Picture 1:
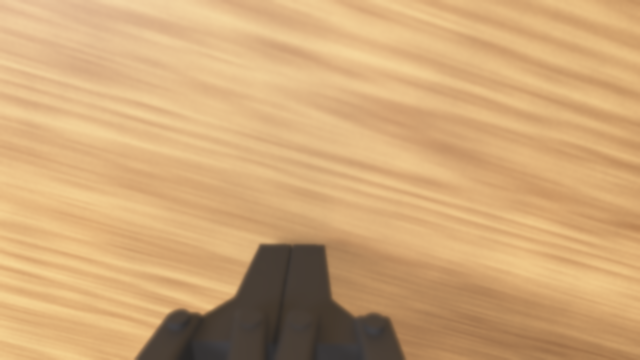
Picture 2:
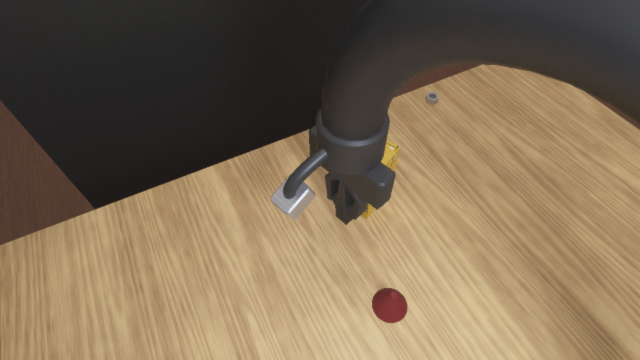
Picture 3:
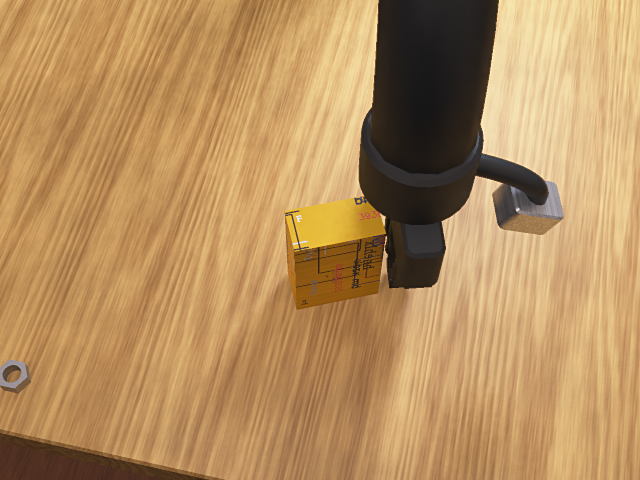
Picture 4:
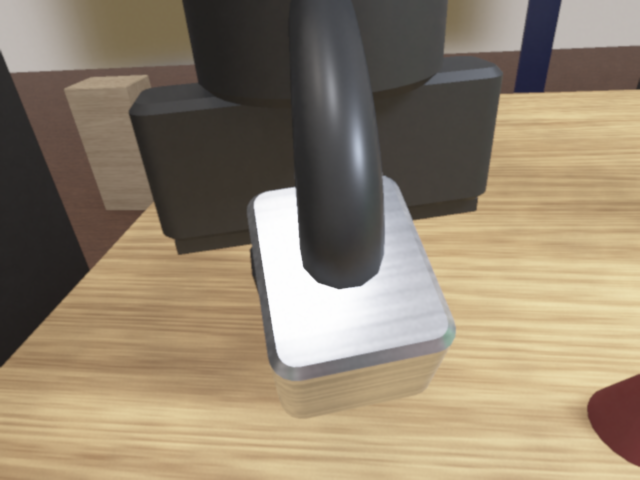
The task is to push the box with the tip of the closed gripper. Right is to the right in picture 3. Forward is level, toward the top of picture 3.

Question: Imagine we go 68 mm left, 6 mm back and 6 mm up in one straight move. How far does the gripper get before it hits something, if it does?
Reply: About 4 mm
